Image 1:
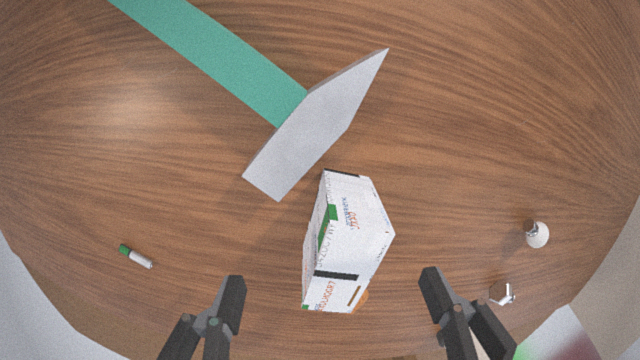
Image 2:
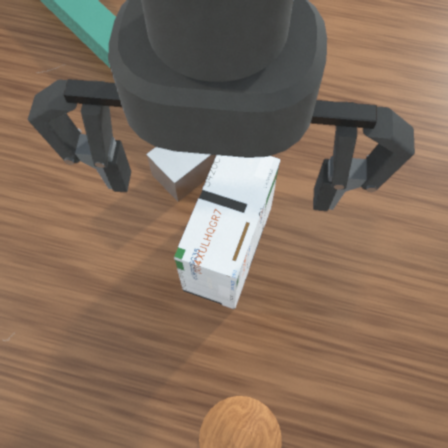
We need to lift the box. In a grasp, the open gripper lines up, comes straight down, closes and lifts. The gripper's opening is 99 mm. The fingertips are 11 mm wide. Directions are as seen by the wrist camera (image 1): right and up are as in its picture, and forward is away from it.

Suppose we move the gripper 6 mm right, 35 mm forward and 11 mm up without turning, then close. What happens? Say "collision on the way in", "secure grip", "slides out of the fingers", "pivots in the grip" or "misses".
secure grip

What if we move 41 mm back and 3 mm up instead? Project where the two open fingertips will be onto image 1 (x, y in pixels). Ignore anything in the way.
(216, 314) and (454, 302)

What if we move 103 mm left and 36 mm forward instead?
(144, 249) and (255, 258)
